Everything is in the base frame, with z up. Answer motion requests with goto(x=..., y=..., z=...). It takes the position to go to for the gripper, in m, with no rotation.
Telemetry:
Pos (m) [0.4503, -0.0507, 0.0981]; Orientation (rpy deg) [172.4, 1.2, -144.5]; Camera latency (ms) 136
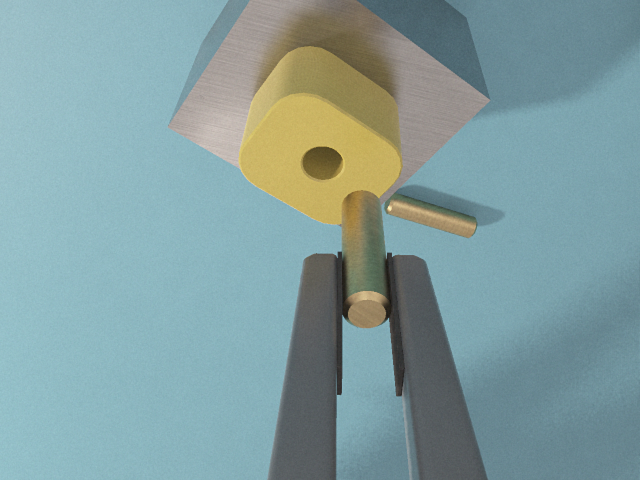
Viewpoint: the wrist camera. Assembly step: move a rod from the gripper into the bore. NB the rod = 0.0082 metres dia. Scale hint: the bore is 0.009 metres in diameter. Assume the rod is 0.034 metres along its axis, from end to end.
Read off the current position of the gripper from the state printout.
[0.4503, -0.0507, 0.0981]
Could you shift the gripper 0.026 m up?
goto(x=0.4503, y=-0.0507, z=0.1241)
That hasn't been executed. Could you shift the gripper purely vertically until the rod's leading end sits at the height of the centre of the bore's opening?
goto(x=0.4503, y=-0.0507, z=0.0869)
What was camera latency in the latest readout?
136 ms
